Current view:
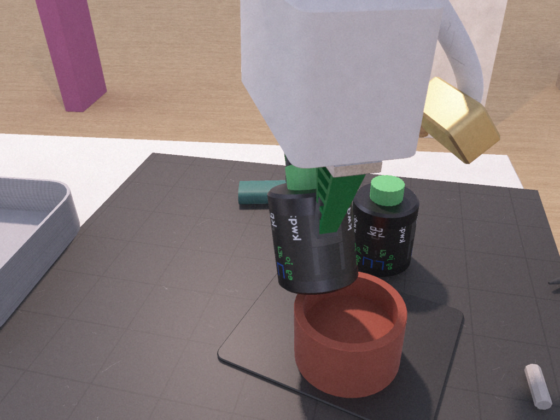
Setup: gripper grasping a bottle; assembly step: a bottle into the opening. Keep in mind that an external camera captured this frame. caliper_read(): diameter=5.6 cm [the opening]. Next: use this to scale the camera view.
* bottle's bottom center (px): (318, 280)
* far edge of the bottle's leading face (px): (321, 267)
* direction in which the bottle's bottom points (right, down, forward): [0.12, 0.97, 0.22]
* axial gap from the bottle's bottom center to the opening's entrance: 11.4 mm
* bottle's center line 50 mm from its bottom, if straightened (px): (320, 211)
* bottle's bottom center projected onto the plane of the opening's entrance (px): (318, 294)
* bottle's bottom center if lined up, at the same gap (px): (351, 292)
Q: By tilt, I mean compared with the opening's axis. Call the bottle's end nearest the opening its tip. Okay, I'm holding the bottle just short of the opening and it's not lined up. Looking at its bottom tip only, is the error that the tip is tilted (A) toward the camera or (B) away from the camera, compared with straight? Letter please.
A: A
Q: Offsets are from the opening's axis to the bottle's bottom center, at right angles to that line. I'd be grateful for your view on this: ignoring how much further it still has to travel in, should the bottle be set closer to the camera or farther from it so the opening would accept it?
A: closer
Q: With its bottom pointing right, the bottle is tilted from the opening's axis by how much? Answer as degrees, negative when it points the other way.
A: 8
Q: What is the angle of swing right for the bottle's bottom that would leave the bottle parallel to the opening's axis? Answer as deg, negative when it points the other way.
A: -8
